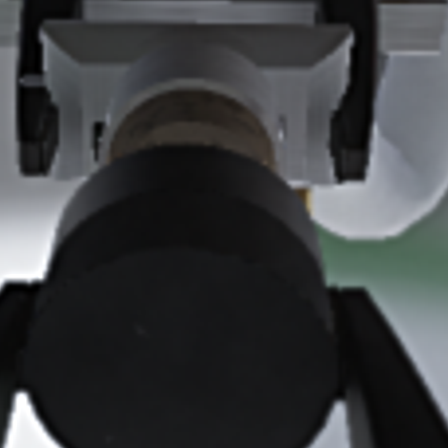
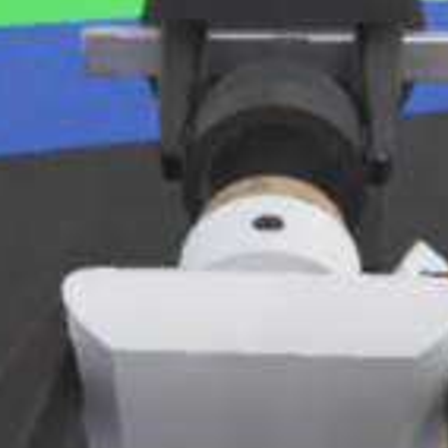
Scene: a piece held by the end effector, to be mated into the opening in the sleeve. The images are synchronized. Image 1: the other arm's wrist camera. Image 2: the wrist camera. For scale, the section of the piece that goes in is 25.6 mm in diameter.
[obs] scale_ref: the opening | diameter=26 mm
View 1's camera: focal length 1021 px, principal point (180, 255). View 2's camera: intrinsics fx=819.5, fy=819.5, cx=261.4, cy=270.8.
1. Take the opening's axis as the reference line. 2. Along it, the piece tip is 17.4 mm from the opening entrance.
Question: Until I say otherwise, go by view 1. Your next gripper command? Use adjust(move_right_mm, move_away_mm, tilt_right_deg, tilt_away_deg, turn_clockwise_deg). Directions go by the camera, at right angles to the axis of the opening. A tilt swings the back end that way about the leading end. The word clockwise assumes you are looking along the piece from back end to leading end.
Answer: adjust(0.0, 0.0, 0, 0, 0)
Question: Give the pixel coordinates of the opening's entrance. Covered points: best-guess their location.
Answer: (186, 264)
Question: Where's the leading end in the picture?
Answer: (189, 199)
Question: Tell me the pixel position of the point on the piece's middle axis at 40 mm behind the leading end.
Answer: (195, 90)
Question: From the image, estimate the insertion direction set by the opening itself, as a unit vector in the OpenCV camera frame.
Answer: [-0.03, 0.53, -0.85]
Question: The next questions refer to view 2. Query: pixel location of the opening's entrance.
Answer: (273, 191)
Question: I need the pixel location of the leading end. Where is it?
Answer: (271, 240)
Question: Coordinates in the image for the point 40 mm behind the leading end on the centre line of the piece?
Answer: (262, 402)
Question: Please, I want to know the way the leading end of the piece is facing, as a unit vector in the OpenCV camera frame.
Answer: [0.04, -0.55, 0.83]
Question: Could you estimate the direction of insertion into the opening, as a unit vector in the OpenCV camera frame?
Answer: [0.04, -0.55, 0.83]
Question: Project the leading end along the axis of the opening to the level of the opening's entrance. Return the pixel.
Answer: (273, 191)
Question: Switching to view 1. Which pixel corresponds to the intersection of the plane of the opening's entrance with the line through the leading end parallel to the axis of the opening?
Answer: (186, 264)
